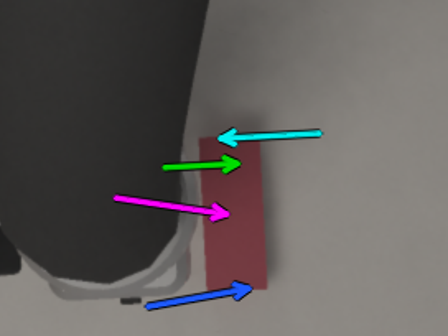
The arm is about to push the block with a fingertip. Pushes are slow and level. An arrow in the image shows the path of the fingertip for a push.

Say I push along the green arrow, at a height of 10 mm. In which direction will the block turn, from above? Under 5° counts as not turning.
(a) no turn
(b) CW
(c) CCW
b
